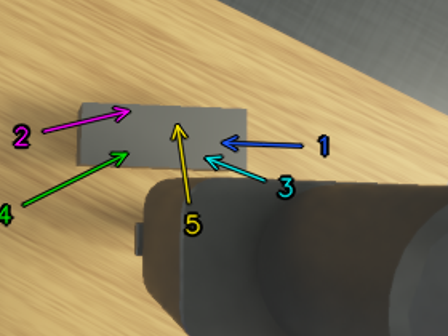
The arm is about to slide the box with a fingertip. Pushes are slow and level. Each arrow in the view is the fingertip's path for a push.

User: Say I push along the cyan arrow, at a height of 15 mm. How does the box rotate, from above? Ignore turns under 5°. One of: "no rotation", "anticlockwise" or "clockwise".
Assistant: no rotation
